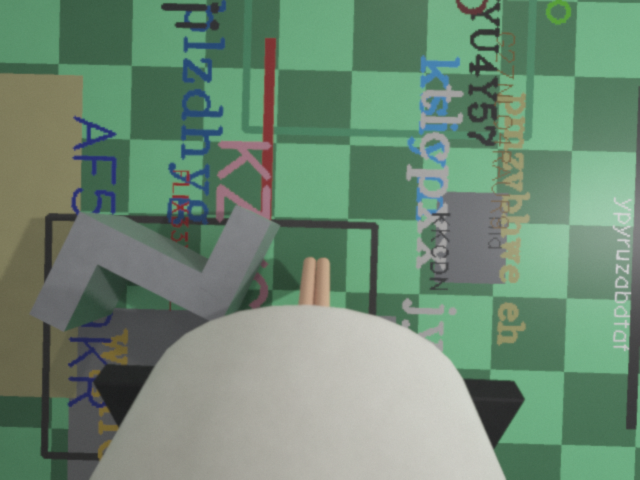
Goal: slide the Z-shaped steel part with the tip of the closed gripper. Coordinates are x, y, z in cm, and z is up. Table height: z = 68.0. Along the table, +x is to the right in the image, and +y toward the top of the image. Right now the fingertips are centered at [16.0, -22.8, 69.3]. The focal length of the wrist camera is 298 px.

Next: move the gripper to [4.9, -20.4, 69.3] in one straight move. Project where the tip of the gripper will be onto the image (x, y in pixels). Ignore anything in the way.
[74, 221]

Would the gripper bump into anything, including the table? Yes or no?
Yes

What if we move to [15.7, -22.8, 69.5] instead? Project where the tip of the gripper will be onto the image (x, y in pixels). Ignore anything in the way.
[309, 274]

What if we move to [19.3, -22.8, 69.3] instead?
[388, 273]

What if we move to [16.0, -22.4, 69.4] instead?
[316, 266]
